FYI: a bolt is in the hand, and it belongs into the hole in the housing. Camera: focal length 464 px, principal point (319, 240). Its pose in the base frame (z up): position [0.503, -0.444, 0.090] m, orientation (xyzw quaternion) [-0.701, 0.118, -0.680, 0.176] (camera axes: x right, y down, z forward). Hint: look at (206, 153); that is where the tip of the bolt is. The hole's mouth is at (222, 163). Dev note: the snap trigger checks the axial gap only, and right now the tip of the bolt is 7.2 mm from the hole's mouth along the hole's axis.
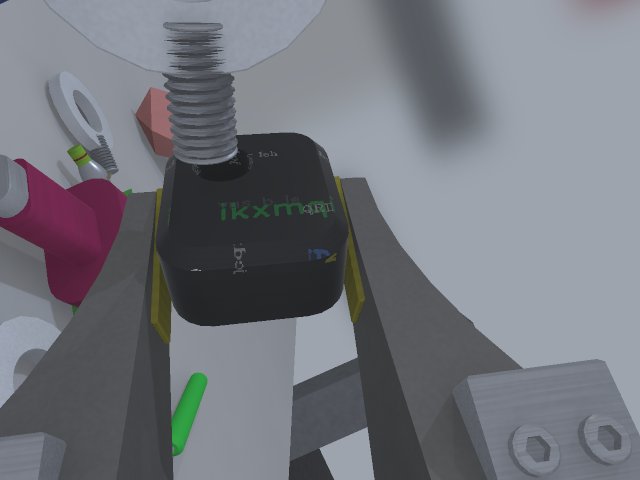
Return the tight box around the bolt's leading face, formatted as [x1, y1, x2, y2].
[174, 141, 237, 165]

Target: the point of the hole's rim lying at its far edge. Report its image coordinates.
(220, 147)

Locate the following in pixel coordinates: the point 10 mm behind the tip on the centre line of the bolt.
(200, 87)

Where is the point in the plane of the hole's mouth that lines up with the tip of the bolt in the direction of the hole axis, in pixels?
(212, 189)

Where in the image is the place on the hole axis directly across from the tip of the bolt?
(217, 127)

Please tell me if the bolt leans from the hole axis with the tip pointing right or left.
left

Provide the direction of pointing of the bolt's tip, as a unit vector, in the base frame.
[0.60, -0.70, -0.39]

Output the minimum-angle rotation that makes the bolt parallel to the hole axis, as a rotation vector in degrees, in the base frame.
[0, -5, 10]

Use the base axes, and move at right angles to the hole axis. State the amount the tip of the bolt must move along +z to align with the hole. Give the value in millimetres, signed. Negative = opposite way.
3

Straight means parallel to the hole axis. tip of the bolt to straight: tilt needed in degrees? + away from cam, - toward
+11°

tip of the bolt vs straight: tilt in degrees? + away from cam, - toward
-11°

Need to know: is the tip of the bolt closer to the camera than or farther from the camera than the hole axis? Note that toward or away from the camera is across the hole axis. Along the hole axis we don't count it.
closer
